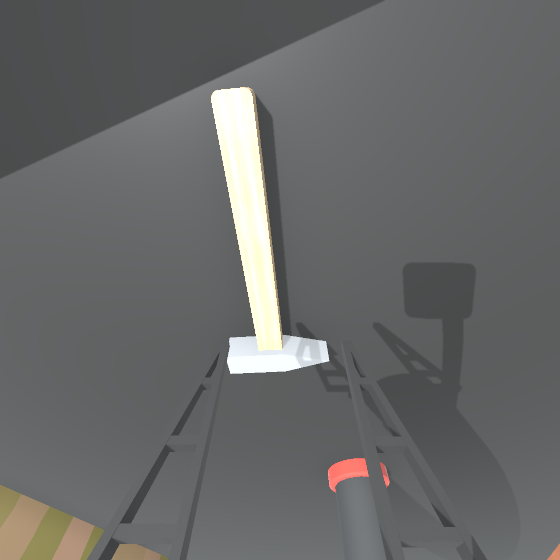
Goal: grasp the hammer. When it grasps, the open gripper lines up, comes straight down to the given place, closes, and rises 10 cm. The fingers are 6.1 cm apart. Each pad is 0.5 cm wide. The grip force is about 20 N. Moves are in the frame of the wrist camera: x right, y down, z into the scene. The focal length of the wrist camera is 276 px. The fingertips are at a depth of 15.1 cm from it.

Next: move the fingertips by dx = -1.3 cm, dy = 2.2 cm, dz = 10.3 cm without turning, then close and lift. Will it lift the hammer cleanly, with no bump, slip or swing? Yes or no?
Yes

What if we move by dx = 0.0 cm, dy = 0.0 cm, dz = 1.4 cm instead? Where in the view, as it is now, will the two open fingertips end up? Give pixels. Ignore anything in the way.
(233, 338) and (336, 337)

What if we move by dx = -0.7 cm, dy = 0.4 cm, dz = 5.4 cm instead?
(233, 331) and (315, 331)

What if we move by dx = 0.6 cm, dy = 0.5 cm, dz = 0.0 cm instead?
(239, 352) and (351, 352)

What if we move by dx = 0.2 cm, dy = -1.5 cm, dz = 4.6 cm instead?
(243, 307) and (329, 307)

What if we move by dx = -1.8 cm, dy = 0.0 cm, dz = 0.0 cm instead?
(197, 343) and (308, 343)

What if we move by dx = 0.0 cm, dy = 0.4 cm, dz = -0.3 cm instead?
(228, 352) and (342, 352)

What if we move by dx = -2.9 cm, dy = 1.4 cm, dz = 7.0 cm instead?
(209, 340) and (285, 340)

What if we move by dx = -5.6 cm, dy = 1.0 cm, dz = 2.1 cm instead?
(145, 351) and (243, 351)
